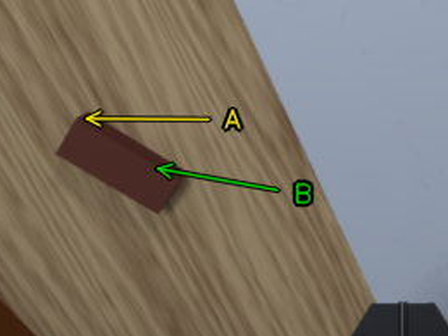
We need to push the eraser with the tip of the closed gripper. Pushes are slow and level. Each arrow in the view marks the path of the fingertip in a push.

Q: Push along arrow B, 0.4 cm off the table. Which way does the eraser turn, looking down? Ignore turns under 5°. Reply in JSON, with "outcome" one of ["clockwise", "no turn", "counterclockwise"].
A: {"outcome": "no turn"}

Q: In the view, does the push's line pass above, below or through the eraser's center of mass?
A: Through it
